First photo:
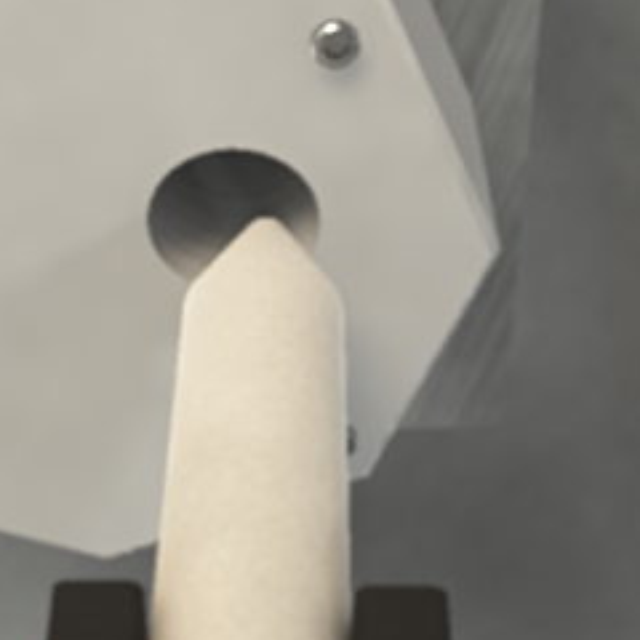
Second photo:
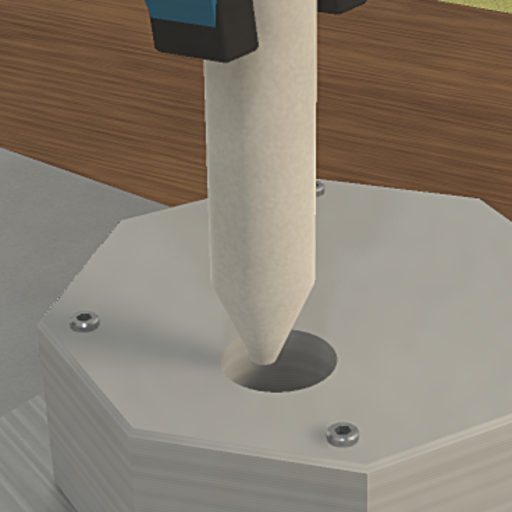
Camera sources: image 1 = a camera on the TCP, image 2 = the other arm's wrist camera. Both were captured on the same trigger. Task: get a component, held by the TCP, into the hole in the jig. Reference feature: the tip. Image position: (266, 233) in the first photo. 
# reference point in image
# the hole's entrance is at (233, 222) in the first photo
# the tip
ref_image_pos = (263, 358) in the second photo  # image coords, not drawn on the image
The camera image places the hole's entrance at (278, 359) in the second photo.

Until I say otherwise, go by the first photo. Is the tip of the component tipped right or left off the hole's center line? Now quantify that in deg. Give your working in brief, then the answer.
Tip at (266, 233)
50 mm back along its center line: (252, 592)
If it were straight, that would be at (266, 592)
The difference has a component of 14.0 px left
At about 12.35 px/mm, that's 14.0 / 12.35 = 1.1 mm
Its back end leans asin(1.1 / 50) = 1° that way, so its tip points right
=> right, 1°
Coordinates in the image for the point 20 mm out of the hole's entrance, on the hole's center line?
(230, 341)
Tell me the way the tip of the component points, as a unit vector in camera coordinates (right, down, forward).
[0.05, -0.65, 0.75]
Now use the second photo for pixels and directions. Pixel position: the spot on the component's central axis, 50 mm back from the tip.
(260, 56)
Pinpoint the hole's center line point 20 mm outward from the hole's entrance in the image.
(275, 249)
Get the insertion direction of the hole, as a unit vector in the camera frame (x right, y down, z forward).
[-0.02, 0.84, 0.54]
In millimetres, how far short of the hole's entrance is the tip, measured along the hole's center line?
2.1 mm
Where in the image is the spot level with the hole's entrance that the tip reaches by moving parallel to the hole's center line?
(264, 369)
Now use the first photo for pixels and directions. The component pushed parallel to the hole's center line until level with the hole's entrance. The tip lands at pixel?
(266, 222)
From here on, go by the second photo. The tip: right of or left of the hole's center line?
left
